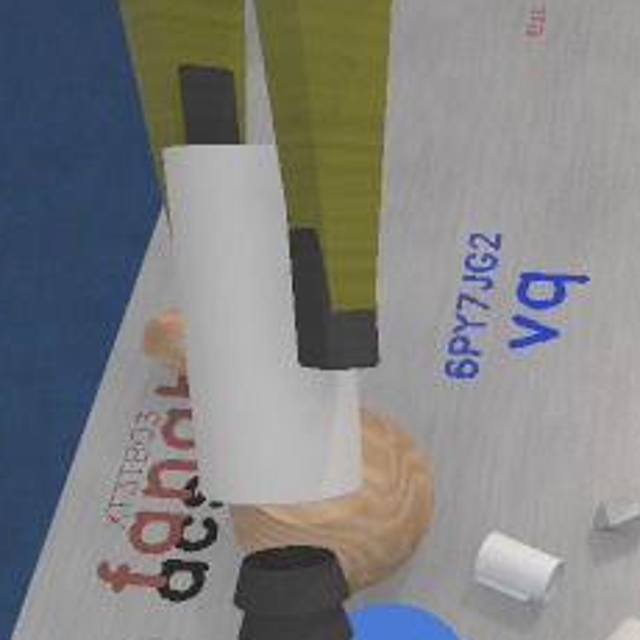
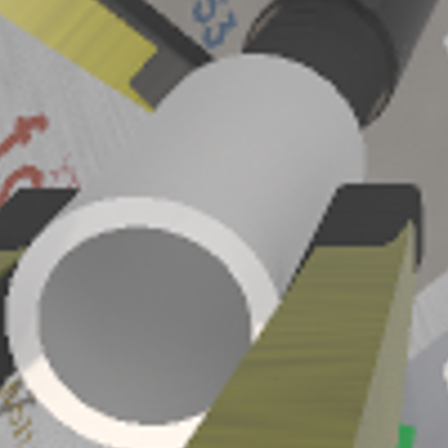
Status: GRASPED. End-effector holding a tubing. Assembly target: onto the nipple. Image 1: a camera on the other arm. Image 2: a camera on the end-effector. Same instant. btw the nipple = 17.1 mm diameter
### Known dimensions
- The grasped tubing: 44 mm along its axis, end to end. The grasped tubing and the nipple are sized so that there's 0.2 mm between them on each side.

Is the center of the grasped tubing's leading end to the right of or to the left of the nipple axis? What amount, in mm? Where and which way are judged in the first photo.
0.0 mm
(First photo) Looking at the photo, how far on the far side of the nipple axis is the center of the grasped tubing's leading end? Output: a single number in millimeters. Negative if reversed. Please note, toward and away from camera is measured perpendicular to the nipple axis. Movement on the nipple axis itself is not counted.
0.0
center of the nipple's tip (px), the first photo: (289, 557)
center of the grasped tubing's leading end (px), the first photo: (283, 488)
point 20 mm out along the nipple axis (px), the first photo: (277, 419)
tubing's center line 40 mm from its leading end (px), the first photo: (257, 188)
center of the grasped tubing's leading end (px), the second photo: (259, 155)
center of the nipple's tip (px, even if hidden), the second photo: (278, 126)
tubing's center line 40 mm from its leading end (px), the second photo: (159, 306)
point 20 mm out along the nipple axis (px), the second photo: (239, 186)
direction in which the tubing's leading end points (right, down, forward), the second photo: [0.00, -0.25, 0.97]
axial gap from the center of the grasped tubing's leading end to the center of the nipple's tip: 10.2 mm
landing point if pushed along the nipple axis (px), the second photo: (278, 126)
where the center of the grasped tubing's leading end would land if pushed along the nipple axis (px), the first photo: (289, 557)
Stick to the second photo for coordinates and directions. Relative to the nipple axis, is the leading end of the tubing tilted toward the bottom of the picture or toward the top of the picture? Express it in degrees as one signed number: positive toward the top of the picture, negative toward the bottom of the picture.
0.0
